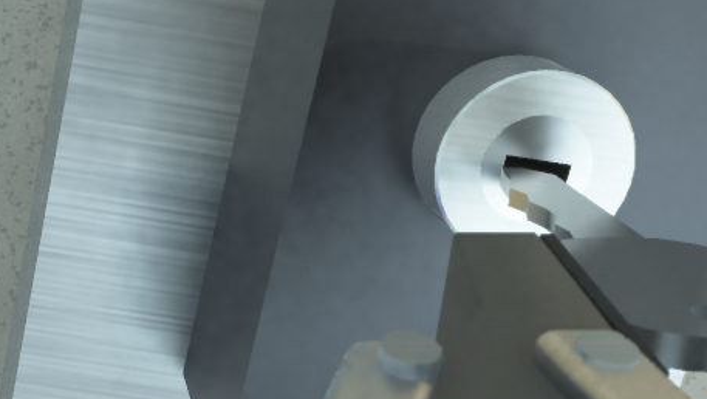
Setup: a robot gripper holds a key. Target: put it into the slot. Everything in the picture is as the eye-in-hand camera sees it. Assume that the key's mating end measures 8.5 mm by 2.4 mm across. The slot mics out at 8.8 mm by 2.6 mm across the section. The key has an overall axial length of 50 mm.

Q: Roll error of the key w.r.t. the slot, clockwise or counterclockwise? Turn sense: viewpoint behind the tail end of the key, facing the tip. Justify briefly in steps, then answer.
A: Across its tip, its midline runs from [509, 185] to [511, 167]
Matched to the slot, that would run from [507, 185] to [512, 167]
So it's rolled about 9° counterclockwise
So: Counterclockwise
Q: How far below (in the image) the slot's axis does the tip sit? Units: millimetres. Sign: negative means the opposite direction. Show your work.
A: Tip at [510, 176], slot at [536, 169]
Gap along the axis ≈ 0.1 mm
Pushed straight in, it lands at [509, 176]
Its miss has a component of 6.8 px down in the image
Scale that way ≈ 7.41 px/mm
Offset = 6.8 / 7.41 = 0.9 mm
So: +0.9
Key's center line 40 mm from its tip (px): [680, 306]
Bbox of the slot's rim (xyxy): [500, 154, 571, 183]
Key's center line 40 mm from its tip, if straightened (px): [680, 306]
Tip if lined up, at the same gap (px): [536, 169]
